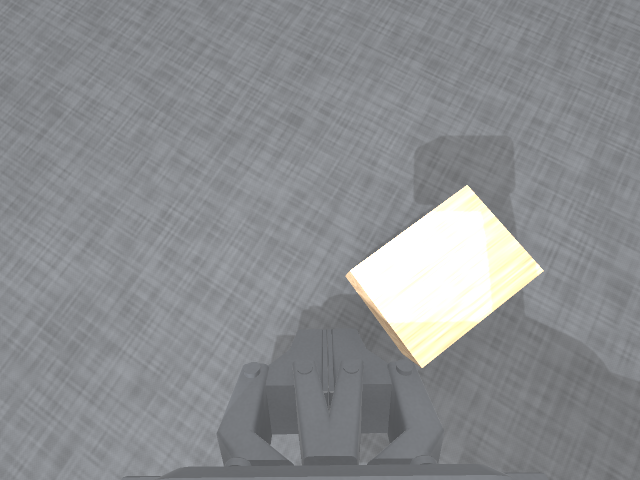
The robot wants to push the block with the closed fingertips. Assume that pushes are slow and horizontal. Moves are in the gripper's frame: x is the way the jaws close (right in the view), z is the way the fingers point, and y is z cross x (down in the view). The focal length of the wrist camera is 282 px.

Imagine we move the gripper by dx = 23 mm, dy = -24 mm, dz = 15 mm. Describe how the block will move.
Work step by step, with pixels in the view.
The push goes from (327, 350) to (385, 272).
In the view, it goes mostly up.
The center of mass is at (433, 273).
The push's line passes left of the center of mass.
Pushing up, left of the center of mass, turns it clockwise.
Answer: It slides, and turns clockwise by about 10° (seen from above).

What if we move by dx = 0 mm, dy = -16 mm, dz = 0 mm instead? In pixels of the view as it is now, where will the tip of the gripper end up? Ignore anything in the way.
(326, 314)
